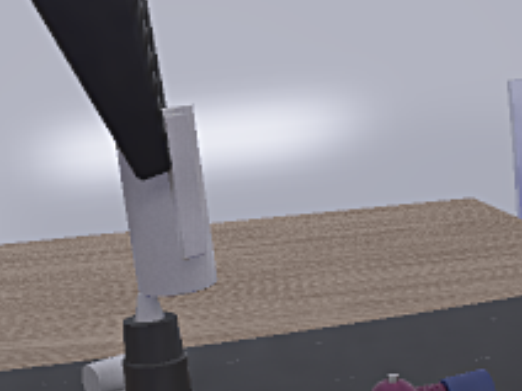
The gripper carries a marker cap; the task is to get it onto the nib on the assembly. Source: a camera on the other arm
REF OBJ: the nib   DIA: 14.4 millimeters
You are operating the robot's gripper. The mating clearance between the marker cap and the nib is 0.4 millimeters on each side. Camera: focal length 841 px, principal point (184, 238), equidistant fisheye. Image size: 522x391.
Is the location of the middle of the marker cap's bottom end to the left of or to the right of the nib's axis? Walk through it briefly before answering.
Lower end at (178, 285), nib at (146, 293)
Gap along the axis ≈ 0.6 mm
Pushed straight on, it lands at (178, 288)
Its miss has a component of 32.3 px right
Scale that way ≈ 4.21 px/mm
Offset = 32.3 / 4.21 = 7.7 mm
So: Right
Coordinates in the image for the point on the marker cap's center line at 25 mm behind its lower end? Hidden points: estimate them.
(162, 182)
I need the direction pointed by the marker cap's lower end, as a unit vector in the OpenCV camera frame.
[0.14, 0.97, 0.18]
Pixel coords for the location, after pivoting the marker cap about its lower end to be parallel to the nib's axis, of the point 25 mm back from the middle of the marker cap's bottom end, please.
(166, 181)
